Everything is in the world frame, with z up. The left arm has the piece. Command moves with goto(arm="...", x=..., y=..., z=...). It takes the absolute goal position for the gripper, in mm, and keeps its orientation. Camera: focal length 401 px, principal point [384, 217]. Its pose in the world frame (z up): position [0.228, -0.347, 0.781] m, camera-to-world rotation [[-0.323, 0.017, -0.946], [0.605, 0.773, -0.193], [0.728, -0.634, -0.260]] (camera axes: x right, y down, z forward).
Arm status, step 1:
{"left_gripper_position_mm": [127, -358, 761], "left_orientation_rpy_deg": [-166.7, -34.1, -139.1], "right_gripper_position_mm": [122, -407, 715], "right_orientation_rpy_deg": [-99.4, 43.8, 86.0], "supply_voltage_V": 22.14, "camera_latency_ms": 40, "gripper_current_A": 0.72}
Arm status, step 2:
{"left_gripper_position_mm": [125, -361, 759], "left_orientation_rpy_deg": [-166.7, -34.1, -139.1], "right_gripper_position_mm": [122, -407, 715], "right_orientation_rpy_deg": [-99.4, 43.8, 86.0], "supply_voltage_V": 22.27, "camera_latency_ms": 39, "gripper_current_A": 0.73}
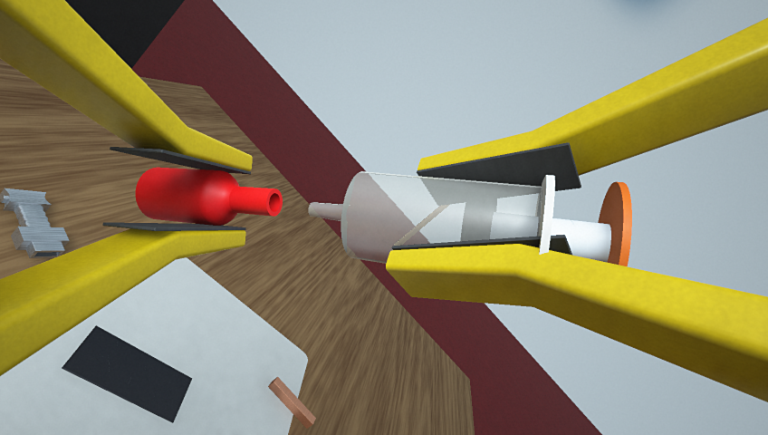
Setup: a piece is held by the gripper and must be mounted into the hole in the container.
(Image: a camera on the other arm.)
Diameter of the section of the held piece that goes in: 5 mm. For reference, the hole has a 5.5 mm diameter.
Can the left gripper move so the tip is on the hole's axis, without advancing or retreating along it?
goto(arm="left", x=126, y=-362, z=760)
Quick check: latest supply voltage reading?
22.27 V
